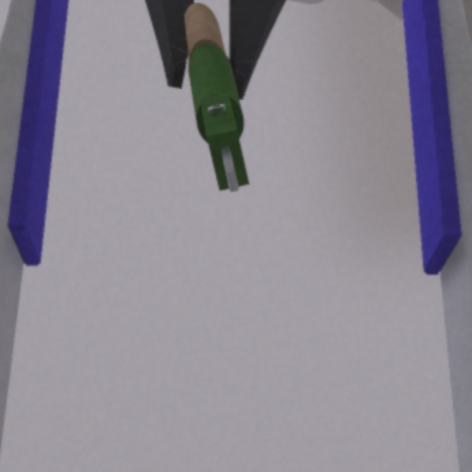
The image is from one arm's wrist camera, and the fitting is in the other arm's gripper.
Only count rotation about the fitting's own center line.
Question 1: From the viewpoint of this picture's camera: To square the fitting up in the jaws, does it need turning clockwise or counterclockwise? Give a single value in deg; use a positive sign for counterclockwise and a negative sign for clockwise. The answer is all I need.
-23

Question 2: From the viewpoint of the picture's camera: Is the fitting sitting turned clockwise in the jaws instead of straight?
no
